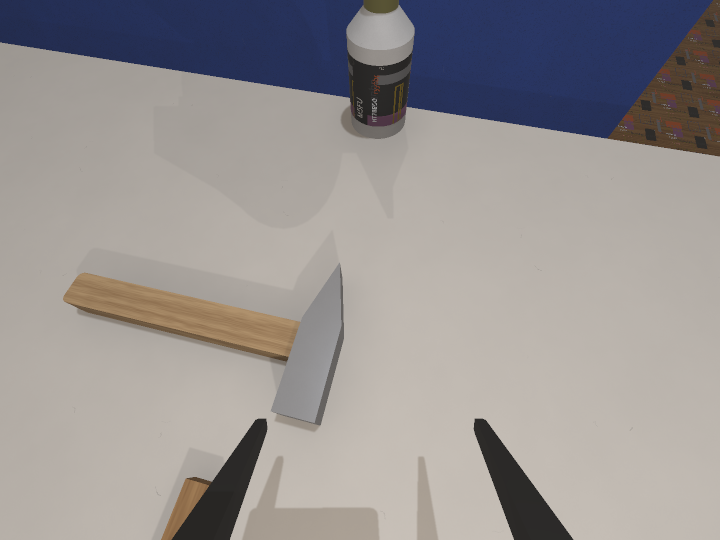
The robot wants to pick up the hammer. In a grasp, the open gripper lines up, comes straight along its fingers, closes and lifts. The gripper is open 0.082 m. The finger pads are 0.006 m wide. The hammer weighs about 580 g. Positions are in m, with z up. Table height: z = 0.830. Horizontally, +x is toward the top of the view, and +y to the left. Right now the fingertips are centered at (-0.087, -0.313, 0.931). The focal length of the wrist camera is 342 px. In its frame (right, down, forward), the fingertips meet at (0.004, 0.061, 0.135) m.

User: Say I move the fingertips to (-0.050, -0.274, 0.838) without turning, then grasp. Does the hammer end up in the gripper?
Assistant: Yes

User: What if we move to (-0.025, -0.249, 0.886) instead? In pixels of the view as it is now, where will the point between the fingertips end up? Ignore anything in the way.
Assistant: (262, 315)
